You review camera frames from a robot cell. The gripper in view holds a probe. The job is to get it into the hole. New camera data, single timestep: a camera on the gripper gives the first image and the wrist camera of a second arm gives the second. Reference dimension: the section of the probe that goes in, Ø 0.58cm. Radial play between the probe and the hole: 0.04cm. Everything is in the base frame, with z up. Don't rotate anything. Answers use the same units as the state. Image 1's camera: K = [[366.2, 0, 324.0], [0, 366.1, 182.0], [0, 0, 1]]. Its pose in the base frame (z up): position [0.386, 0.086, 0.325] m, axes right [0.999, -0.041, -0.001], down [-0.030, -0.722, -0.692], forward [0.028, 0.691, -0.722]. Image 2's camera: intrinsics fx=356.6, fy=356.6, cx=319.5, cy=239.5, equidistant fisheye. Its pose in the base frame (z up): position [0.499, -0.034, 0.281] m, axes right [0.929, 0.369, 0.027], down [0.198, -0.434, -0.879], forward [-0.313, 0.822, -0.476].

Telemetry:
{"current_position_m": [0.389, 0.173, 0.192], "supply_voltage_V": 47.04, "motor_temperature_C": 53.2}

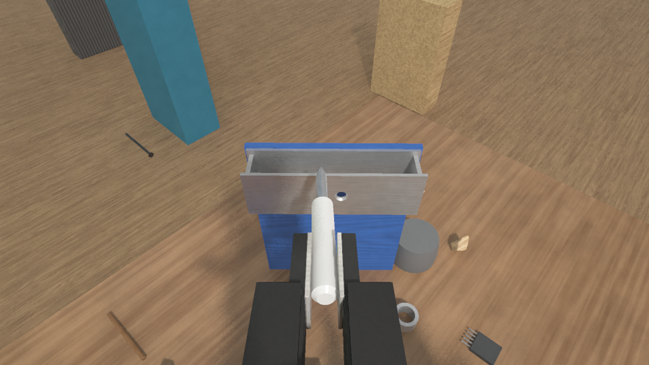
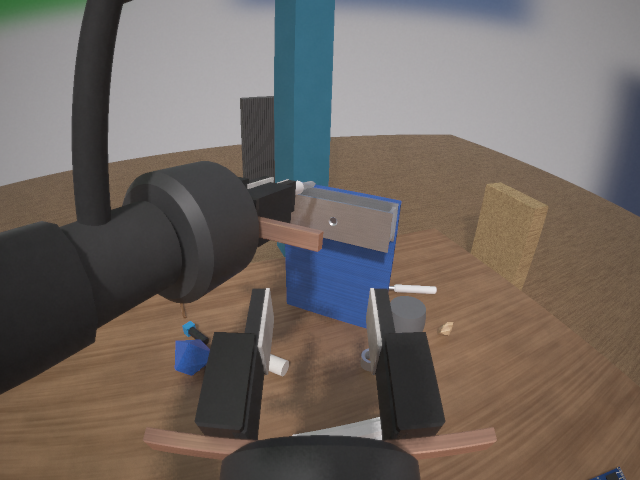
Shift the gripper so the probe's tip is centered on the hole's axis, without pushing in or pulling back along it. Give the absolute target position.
[0.402, 0.172, 0.154]

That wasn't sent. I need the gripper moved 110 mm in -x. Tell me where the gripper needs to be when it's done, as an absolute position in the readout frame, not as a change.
[0.279, 0.173, 0.192]
